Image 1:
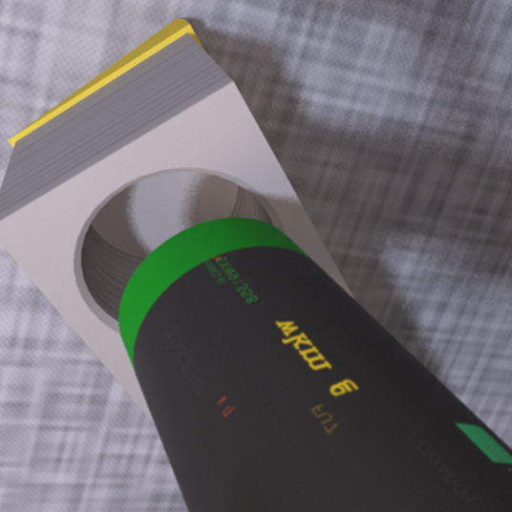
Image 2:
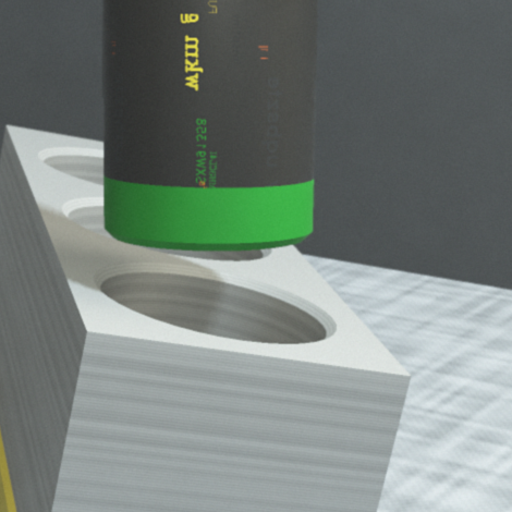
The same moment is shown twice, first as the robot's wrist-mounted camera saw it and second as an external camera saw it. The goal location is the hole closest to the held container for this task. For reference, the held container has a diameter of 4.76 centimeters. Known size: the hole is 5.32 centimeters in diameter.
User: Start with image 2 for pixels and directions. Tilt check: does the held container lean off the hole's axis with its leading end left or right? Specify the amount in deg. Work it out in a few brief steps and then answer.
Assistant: Leading end at (208, 236)
50 mm back along its center line: (210, 14)
If it were straight, that would be at (254, 20)
The difference has a component of 44.7 px left
At about 4.52 px/mm, that's 44.7 / 4.52 = 9.9 mm
Its tail end leans asin(9.9 / 50) = 11° that way, so its leading end points right
So: 11° right

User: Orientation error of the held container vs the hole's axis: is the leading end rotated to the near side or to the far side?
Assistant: near side

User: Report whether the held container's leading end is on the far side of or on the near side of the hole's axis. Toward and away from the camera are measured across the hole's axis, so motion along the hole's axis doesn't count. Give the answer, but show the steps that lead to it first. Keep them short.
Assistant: Image 2: leading end at (208, 236), hole at (216, 300)
Image 1: leading end at (210, 298), hole at (179, 264)
Let g be the gap along the axis, d the offset away from image 2's camera, and s the offset to the right in image 2
s ≈ -4.8 mm
In image 2 it looks 14.1 mm out along the axis: 0.97 g + 0.26 d = 14.1
In image 1 it looks 9.7 mm out along the axis: 0.59 g + 0.81 d + 0.03 s = 9.7
Solving: g = 14.0 mm, d = 1.9 mm
So: far side
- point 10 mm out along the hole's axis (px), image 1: (186, 287)
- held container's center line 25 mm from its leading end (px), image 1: (261, 375)
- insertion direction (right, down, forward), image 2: [-0.22, 0.94, 0.26]
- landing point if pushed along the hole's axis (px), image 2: (196, 294)
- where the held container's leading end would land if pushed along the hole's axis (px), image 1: (198, 264)
